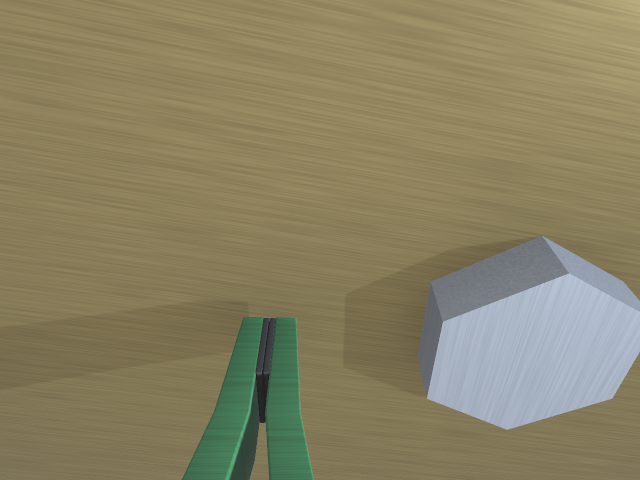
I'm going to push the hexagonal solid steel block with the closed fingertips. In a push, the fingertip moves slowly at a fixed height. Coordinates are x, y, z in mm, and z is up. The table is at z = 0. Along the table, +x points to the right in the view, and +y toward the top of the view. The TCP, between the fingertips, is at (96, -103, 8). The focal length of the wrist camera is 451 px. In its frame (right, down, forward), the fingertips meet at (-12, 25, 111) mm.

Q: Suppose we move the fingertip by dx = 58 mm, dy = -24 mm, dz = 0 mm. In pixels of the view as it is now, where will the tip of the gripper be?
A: (487, 403)

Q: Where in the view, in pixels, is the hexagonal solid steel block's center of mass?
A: (523, 341)

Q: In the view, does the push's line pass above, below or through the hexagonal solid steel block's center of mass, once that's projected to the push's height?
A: Below it

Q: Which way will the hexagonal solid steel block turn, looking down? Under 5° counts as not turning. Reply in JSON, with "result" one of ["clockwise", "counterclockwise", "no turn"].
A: {"result": "counterclockwise"}

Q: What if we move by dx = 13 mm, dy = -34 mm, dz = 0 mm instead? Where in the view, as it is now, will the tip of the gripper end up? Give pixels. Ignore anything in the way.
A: (321, 424)

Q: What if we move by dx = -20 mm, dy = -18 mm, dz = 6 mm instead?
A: (194, 411)

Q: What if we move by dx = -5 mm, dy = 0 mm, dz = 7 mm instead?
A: (245, 366)

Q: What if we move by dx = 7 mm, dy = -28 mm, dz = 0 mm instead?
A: (300, 411)
